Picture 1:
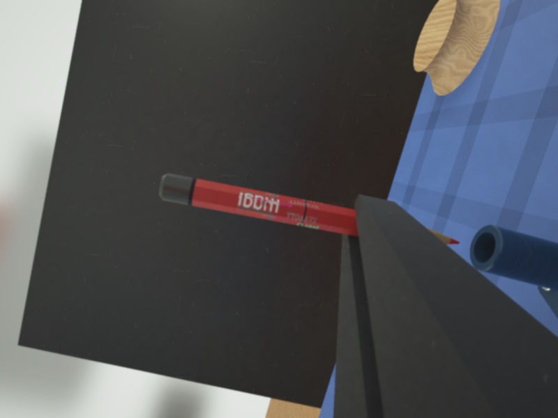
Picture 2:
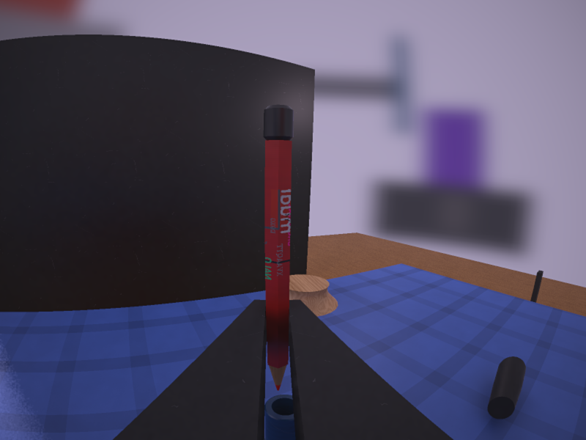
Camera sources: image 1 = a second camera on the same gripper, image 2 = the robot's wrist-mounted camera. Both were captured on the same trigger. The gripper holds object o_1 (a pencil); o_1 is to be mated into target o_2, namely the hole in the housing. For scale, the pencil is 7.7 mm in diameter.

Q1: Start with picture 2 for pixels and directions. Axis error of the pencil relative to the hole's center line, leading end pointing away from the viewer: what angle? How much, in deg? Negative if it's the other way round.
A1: 4
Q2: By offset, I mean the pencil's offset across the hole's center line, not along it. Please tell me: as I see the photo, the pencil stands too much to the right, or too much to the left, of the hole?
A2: Too much to the left
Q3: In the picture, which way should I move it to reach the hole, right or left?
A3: right
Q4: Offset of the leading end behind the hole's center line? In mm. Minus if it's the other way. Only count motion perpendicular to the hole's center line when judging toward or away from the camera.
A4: 2.5
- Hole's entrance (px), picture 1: (484, 247)
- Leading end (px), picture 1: (458, 242)
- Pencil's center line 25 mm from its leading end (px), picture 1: (383, 228)
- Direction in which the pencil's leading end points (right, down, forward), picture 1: [0.97, 0.19, 0.14]
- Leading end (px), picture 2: (278, 389)
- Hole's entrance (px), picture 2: (284, 406)
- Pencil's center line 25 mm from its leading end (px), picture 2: (277, 334)
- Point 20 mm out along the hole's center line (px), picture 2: (286, 363)
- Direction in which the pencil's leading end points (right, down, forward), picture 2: [-0.02, 0.98, 0.20]
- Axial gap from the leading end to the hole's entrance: 6.1 mm
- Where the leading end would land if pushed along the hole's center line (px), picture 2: (277, 401)
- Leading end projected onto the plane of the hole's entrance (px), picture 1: (476, 247)
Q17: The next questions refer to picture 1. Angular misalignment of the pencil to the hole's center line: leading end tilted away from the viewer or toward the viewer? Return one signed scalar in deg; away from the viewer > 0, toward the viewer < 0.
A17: 3
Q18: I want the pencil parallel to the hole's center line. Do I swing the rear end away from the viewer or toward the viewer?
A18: Away
